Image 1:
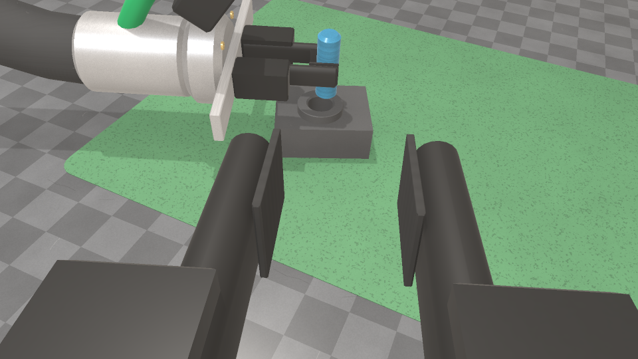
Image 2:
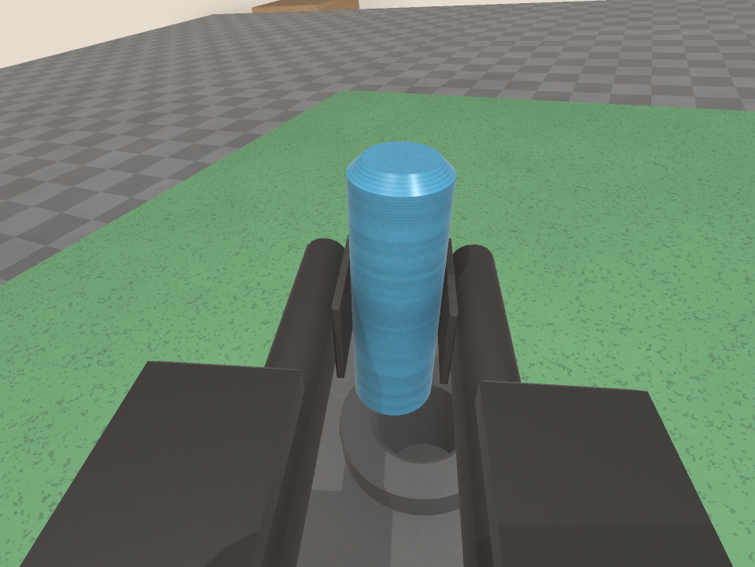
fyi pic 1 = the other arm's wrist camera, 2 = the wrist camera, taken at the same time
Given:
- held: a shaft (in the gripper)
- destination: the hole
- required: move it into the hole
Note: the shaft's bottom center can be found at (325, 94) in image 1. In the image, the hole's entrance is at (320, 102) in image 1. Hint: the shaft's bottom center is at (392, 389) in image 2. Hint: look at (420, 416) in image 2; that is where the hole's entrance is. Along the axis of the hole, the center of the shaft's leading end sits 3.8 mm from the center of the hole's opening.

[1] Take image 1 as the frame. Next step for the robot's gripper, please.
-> Tilt the shaft's rear end 5° to the far side, pivoting on its bottom. Move the shaft 3 mm left and 5 mm to the near side. Then guide it straight in.
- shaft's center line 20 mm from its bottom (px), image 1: (327, 70)
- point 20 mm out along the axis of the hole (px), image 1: (321, 77)
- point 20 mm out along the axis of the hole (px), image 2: (417, 343)
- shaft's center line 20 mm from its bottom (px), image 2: (395, 313)
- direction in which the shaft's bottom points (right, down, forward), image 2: [0.00, 0.78, 0.62]
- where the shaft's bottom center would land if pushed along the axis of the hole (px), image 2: (394, 402)
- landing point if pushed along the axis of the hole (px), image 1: (325, 98)
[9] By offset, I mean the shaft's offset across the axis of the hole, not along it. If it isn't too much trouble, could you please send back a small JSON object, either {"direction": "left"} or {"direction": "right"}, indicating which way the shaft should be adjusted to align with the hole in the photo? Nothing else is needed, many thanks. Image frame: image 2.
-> {"direction": "right"}
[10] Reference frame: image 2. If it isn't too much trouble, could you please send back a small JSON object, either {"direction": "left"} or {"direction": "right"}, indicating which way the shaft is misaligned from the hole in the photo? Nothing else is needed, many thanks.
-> {"direction": "left"}
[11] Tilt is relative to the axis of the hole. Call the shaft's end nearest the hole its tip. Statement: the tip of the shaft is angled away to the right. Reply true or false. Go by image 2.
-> false
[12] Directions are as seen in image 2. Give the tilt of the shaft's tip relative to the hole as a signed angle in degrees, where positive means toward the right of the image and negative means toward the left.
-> -5°
